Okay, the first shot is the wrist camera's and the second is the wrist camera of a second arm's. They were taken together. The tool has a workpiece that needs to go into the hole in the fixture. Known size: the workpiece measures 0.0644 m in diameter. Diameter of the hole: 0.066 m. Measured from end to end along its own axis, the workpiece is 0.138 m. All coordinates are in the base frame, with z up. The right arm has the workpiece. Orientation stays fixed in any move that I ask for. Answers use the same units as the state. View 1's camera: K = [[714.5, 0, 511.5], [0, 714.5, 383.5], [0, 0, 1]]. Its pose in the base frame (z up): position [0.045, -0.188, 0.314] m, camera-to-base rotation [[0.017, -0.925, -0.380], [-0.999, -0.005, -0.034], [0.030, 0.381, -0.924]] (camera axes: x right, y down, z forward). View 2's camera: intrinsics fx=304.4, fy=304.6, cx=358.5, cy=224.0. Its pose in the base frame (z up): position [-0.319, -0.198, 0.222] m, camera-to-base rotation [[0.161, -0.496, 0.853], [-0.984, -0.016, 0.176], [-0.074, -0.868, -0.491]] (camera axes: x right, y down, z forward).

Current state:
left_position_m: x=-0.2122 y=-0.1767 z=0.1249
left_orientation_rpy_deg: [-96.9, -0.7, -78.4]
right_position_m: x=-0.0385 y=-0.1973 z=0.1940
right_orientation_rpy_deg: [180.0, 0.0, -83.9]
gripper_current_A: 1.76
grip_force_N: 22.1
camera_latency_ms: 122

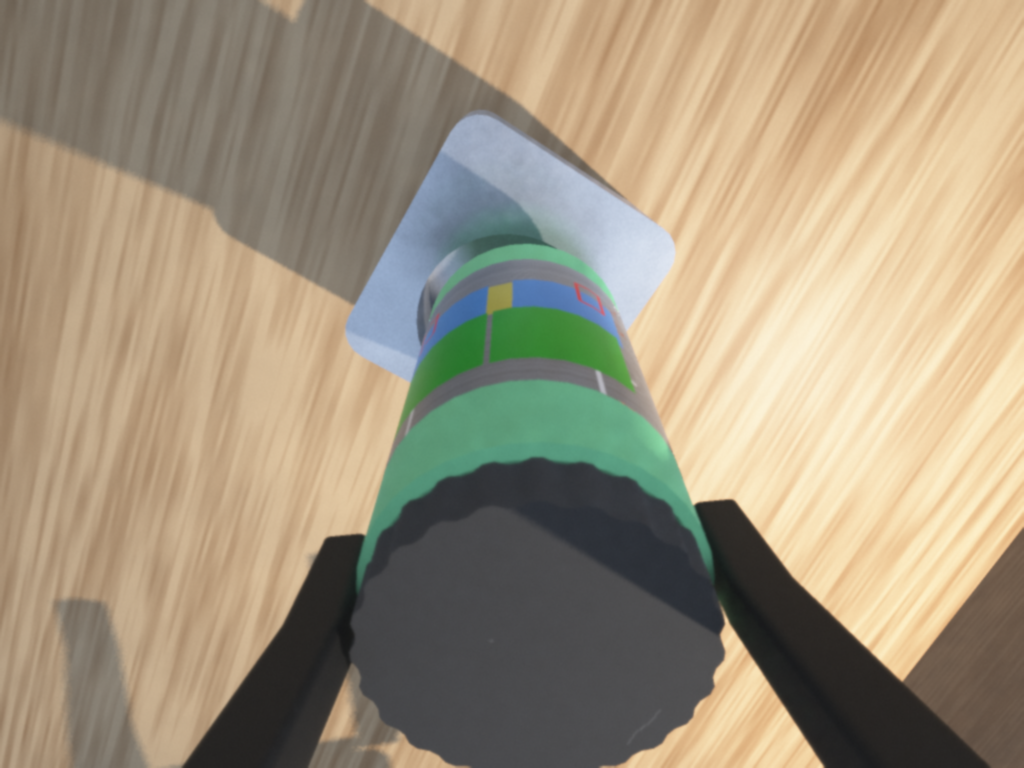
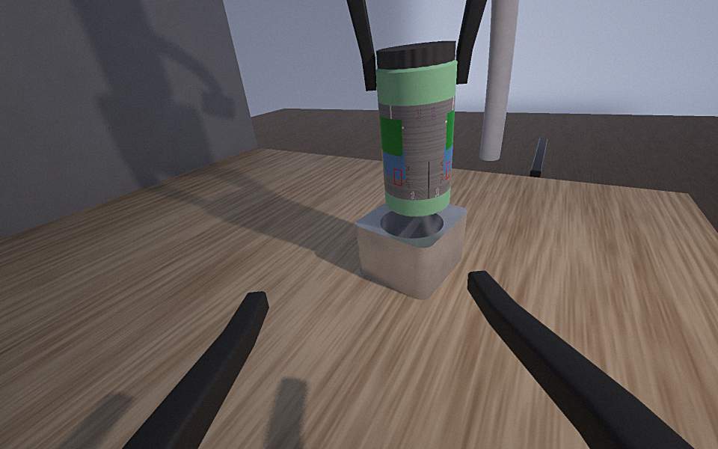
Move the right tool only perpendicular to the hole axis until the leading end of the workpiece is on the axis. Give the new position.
x=-0.0413 y=-0.1918 z=0.1940
